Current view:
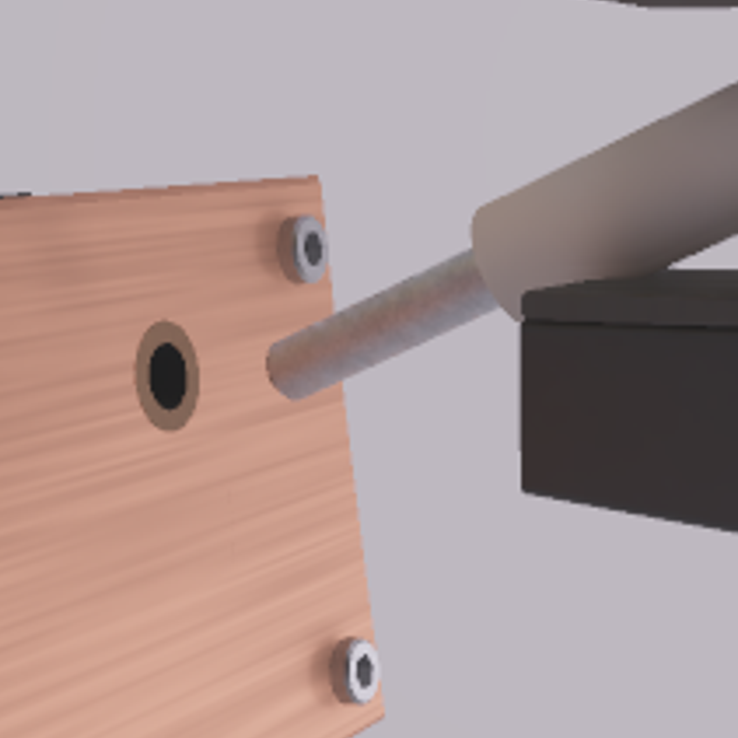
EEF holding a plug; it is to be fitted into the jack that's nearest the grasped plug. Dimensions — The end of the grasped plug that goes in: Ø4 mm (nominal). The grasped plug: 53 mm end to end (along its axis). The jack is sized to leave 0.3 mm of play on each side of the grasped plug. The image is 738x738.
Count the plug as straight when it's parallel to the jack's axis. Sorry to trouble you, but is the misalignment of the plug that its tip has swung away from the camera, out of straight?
Yes
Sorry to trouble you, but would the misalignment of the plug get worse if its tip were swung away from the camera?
Yes
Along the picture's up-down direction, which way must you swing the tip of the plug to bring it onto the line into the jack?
Upward
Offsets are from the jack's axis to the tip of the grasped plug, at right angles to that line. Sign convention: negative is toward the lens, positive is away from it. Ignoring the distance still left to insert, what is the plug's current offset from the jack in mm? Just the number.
-2.2
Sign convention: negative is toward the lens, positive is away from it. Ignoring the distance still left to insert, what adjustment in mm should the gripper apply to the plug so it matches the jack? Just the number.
2.2
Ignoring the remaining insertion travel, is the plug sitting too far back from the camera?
No.
